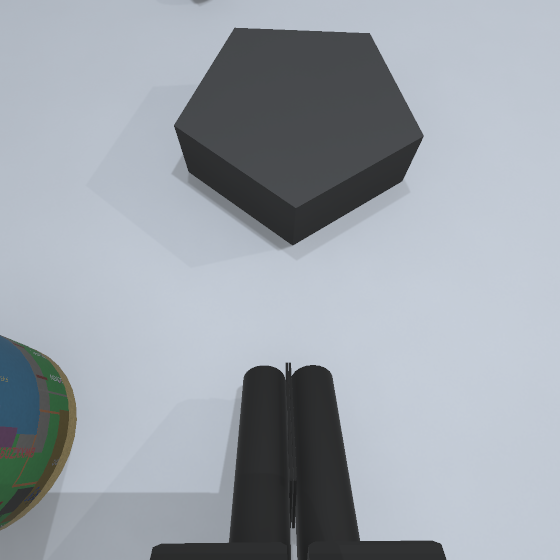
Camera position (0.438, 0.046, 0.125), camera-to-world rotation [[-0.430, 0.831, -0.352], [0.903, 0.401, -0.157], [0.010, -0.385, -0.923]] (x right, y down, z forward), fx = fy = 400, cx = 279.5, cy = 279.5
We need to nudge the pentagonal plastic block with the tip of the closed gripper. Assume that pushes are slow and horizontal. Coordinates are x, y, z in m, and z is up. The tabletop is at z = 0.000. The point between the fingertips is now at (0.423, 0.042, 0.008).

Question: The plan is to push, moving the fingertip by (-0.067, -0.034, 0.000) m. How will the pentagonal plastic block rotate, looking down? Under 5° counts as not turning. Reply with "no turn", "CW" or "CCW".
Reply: no turn

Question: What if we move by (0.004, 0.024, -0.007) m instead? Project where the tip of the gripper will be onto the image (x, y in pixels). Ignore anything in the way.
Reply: (355, 437)
